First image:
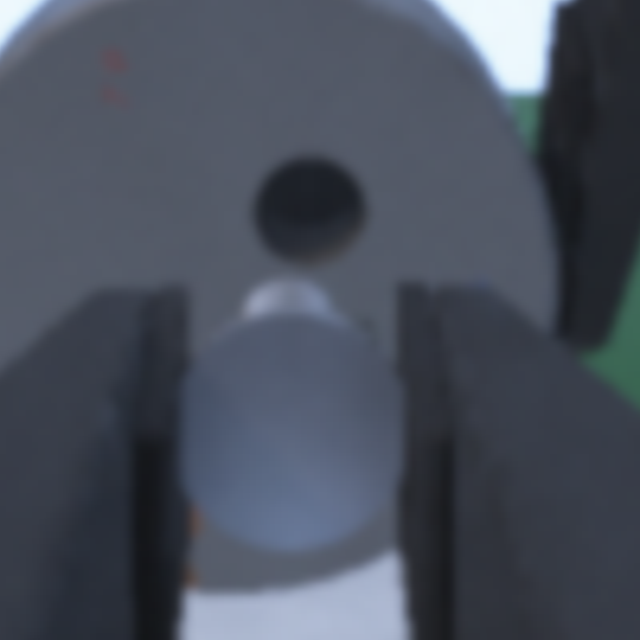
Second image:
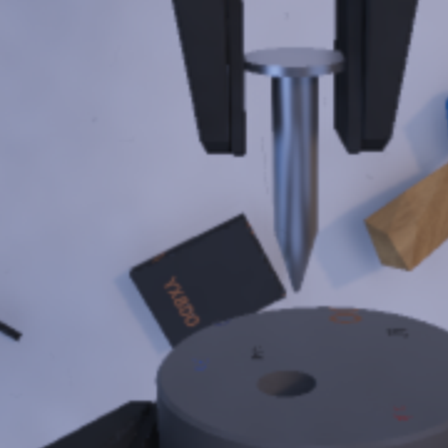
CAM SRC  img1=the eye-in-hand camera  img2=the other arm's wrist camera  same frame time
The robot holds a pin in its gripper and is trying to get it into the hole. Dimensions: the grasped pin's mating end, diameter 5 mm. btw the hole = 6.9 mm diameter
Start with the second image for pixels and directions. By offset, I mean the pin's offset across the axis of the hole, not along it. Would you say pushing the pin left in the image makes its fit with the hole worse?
No
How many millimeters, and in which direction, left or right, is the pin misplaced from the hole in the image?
1.3 mm, right
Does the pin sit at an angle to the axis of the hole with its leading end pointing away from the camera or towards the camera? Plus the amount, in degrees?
away, 4°
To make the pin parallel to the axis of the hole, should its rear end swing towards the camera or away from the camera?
away
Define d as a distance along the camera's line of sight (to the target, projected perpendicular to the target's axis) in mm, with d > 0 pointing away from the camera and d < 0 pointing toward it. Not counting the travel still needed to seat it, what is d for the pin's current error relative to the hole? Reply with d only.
1.6
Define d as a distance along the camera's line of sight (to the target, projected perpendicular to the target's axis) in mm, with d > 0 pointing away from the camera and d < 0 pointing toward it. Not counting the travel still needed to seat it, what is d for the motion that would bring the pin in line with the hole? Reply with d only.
-1.6
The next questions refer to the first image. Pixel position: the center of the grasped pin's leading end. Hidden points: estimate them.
[288, 292]
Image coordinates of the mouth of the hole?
[310, 212]
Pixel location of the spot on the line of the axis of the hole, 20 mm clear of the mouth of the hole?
[313, 318]
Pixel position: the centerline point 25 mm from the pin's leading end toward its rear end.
[290, 422]
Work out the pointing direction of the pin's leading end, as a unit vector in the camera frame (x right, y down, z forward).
[-0.04, -0.04, 1.00]
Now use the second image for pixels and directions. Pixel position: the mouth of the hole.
[286, 383]
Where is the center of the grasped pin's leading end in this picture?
[296, 290]
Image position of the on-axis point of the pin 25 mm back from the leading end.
[294, 70]
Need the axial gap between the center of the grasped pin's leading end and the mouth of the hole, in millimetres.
10.6 mm
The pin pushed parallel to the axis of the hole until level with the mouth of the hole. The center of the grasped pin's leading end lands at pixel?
[297, 377]
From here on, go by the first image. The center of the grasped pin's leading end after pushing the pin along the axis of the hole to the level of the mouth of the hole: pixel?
[288, 237]
